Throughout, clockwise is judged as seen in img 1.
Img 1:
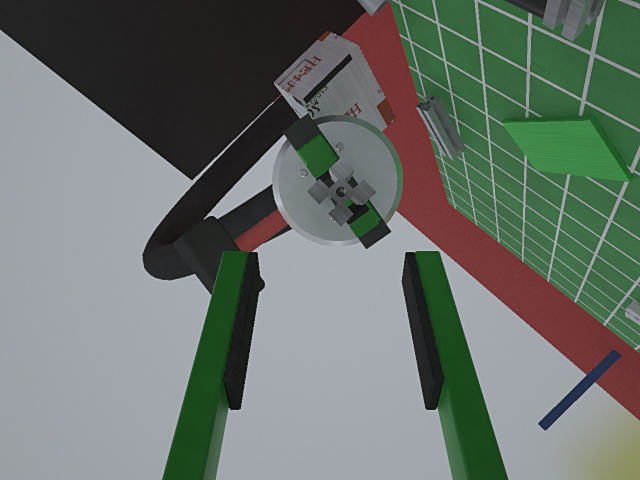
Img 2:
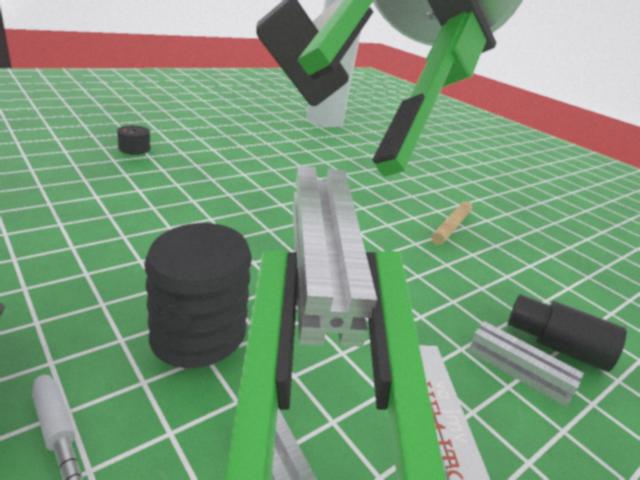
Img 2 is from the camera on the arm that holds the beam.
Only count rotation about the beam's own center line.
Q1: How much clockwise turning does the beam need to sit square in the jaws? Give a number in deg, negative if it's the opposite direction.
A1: +9
